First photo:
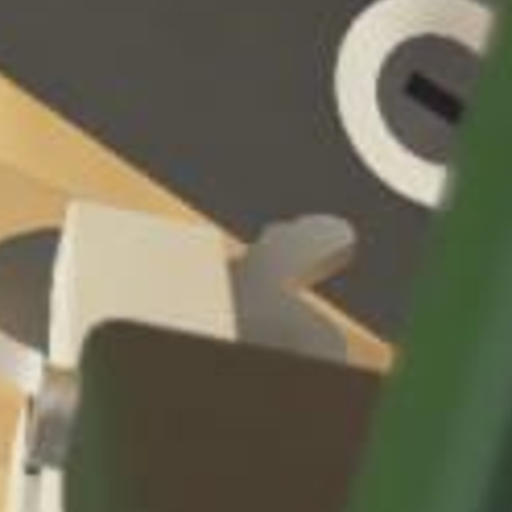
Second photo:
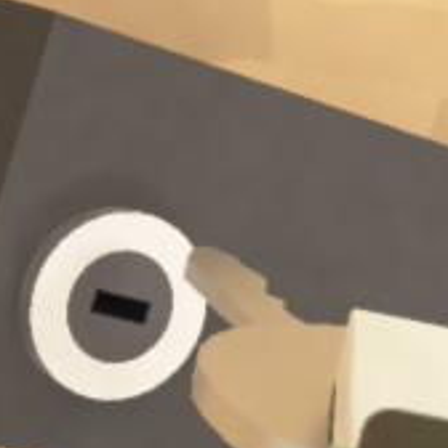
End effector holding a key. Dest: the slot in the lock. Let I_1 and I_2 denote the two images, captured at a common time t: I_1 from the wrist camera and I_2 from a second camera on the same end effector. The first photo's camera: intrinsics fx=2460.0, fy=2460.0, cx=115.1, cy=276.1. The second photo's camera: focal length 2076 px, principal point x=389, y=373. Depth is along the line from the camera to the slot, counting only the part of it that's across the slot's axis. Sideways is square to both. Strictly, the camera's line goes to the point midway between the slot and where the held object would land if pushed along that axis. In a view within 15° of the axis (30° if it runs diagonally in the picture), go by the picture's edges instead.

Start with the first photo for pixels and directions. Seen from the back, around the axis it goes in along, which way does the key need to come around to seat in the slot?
Clockwise
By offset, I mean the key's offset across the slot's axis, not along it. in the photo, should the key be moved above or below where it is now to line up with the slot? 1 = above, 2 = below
1
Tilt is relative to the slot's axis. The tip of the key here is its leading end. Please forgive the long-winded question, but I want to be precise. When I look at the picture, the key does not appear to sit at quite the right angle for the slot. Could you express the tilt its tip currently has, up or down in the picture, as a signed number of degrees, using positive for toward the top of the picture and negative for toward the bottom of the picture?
-5°
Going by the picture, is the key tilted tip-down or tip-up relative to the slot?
tip-down
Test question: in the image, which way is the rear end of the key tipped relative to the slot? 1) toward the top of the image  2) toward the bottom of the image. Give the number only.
1
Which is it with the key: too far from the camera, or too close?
Too far from the camera, 7.7 mm.
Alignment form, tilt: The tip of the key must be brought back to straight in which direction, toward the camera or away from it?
The tip must be brought back 10° toward the camera.
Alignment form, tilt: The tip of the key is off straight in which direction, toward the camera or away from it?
The tip is off straight by 10° away from the camera.
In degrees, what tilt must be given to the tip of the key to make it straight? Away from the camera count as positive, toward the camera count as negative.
-10°
